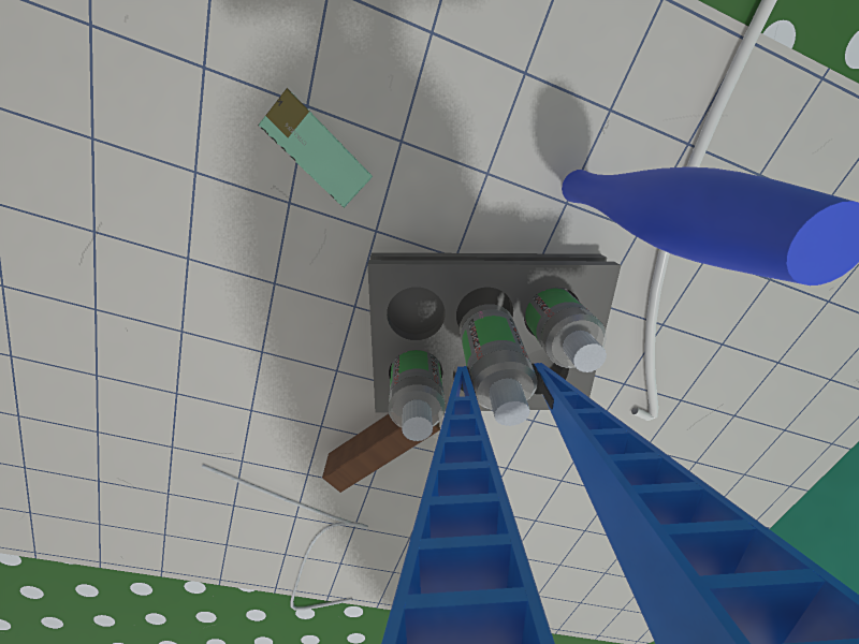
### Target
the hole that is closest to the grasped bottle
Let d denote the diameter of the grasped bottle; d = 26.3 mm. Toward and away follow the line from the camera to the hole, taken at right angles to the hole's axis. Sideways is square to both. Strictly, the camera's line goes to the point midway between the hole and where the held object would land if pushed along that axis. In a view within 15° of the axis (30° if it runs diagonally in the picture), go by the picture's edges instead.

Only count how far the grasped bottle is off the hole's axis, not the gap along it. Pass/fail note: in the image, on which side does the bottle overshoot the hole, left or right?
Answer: Left

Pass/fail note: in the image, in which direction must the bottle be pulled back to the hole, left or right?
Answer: Right

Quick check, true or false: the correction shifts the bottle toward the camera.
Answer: True

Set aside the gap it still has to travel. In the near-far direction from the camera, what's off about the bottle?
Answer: It's too far from the camera.

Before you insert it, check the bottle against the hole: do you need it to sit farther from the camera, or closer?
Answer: Closer

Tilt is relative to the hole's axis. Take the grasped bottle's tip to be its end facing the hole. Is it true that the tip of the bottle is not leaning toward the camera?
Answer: No

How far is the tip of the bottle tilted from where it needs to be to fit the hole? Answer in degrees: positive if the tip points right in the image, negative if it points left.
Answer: +4°

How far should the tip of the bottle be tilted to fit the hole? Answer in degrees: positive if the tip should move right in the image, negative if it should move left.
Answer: -4°

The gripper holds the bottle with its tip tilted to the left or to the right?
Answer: The tip is tilted to the right.
